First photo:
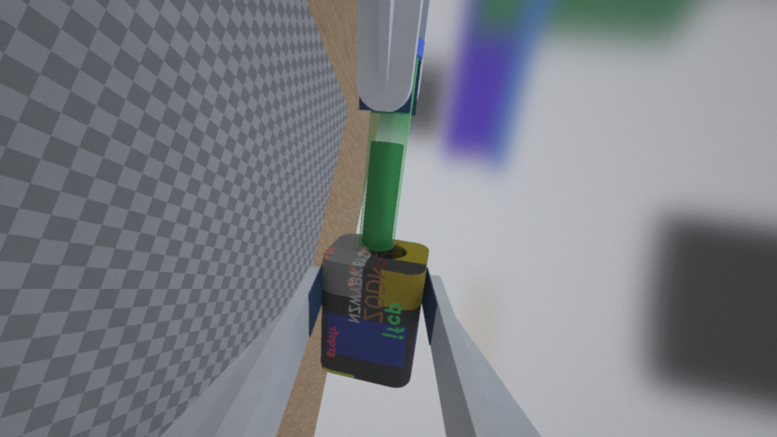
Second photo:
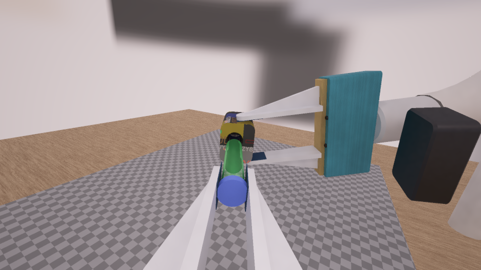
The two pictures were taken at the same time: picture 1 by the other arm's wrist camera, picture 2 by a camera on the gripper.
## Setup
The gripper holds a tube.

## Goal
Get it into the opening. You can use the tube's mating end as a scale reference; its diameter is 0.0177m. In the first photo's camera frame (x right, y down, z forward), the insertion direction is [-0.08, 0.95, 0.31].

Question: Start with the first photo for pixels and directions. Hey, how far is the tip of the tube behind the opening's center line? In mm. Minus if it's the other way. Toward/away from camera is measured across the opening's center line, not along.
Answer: 1.1
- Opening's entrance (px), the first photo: (387, 250)
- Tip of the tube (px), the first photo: (376, 245)
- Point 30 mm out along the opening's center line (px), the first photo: (393, 191)
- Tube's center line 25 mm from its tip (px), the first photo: (381, 197)
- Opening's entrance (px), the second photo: (234, 140)
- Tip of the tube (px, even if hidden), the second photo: (234, 146)
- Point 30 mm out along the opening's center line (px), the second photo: (233, 151)
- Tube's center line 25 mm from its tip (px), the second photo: (233, 154)
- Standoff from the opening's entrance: 1.6 mm
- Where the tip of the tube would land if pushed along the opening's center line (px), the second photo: (234, 145)
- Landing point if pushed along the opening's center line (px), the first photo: (375, 248)
